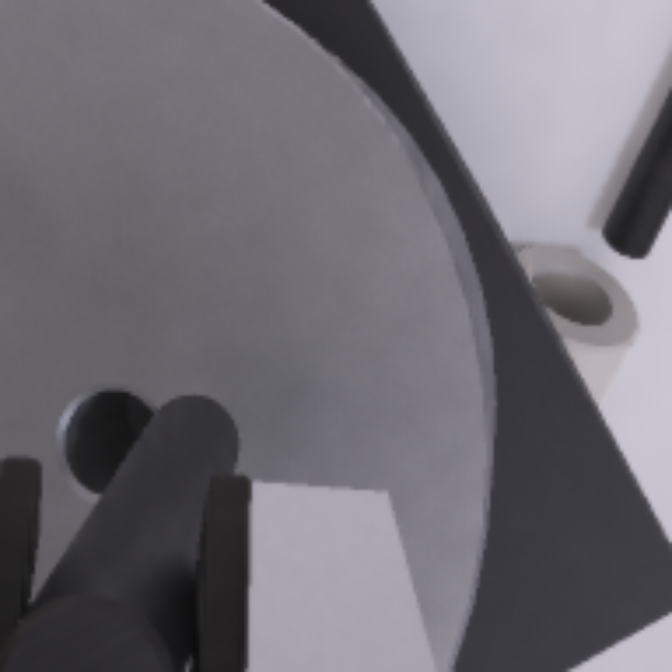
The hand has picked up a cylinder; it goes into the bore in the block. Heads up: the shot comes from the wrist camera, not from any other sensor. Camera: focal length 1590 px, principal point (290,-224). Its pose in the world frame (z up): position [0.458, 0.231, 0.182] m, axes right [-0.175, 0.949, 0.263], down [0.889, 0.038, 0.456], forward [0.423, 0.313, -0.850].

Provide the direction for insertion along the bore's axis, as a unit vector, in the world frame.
[0.61, 0.44, -0.66]

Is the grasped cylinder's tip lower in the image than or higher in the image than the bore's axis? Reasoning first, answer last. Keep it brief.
Tip at (192,444), bore at (111,444)
Gap along the axis ≈ 17.0 mm
Pushed straight in, it lands at (225,418)
Its miss has a component of 27.6 px up in the image
Scale that way ≈ 10.74 px/mm
Offset = 27.6 / 10.74 = 2.6 mm
So: higher

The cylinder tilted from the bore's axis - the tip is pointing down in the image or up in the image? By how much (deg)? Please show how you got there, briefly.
Tip at (192,444)
50 mm back along its center line: (133,579)
If it were straight, that would be at (28,571)
The difference has a component of 6.4 px down in the image
At about 18.56 px/mm, that's 6.4 / 18.56 = 0.3 mm
Its tail end leans asin(0.3 / 50) = 0° that way
So: 0 degrees

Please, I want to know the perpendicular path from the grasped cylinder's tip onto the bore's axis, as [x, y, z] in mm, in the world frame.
[4.9, -10.5, -2.4]

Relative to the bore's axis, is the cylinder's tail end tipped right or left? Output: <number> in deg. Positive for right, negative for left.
7
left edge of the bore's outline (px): (62,443)
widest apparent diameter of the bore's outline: 107 px
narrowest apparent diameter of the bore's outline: 97 px
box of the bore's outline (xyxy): [62, 391, 160, 498]
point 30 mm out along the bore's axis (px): (22,499)
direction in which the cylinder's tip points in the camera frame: [0.01, 0.25, 0.97]
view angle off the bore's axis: 16 degrees
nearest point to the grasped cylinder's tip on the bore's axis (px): (65,472)
